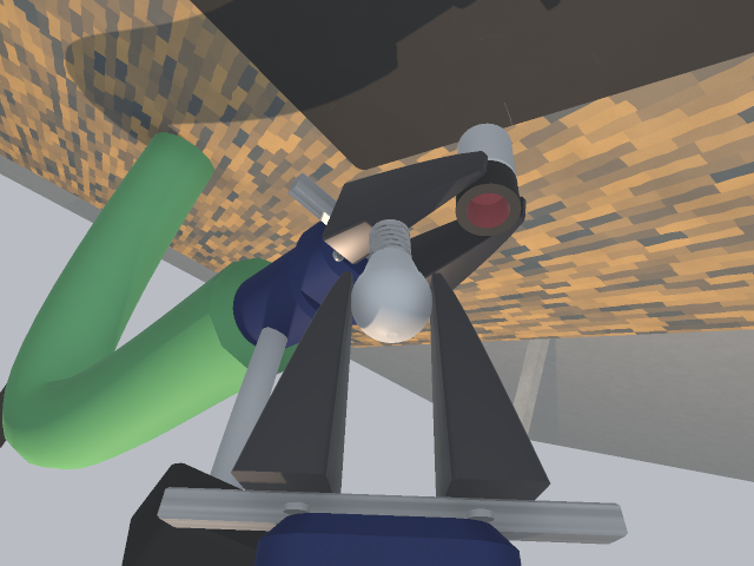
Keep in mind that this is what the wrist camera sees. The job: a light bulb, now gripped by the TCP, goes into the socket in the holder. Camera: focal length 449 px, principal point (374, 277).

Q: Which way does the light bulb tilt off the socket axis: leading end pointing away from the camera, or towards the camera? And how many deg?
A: 5° towards
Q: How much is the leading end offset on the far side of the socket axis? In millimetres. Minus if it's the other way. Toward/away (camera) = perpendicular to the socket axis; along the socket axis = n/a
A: 3.7
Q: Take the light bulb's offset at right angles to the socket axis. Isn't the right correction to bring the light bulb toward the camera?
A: Yes
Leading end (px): (389, 233)
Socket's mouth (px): (487, 211)
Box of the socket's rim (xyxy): [466, 193, 509, 227]
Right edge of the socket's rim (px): (509, 212)
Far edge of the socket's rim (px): (485, 227)
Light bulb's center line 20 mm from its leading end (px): (390, 277)
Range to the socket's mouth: 15.9 cm
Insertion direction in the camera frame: [0.14, -0.69, 0.71]
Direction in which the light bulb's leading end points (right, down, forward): [0.01, -0.75, 0.66]
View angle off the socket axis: 36°
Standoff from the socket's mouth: 10.6 mm
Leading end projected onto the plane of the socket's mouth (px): (393, 214)
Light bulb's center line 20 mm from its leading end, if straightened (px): (381, 273)
